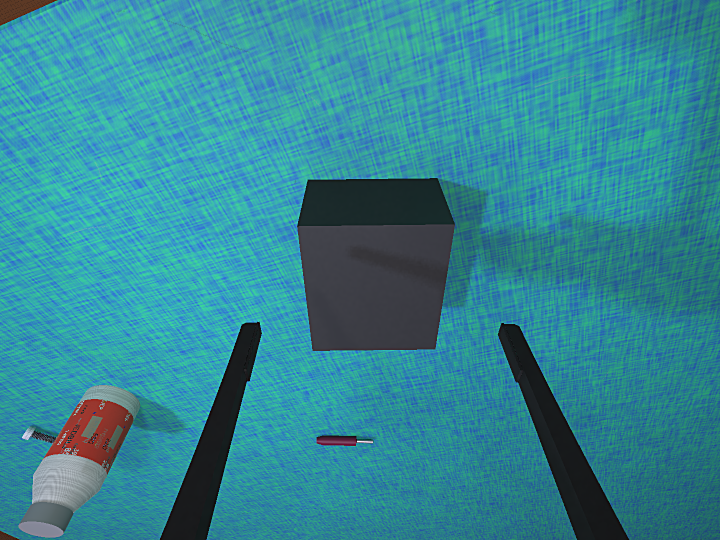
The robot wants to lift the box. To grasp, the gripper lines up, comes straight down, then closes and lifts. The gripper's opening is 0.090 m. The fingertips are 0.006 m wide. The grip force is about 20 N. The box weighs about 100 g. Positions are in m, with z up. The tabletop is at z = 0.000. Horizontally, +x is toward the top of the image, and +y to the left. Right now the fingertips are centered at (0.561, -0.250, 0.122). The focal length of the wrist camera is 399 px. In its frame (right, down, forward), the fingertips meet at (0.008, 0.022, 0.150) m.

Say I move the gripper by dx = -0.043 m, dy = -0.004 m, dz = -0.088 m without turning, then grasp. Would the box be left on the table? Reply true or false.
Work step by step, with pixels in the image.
Open fingertips: (304, 272) and (450, 273)
Their height above the table: 0.033 m
Way in: clear.
The fingers overlap it by 0.021 m from their tips.
Width at the pads: 0.079 m
Once gripped, the pads press on it head-on.
Weight: about 100 g
Center of mass: (373, 267), 0.001 m horizontally from the middle of where it's gripped
The pads can hold that.
Answer: false
